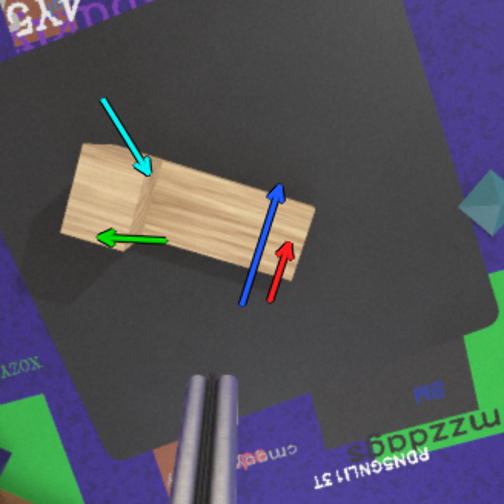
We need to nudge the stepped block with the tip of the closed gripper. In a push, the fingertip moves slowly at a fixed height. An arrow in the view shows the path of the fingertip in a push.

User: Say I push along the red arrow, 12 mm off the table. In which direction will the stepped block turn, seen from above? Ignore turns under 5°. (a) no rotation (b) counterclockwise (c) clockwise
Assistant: b
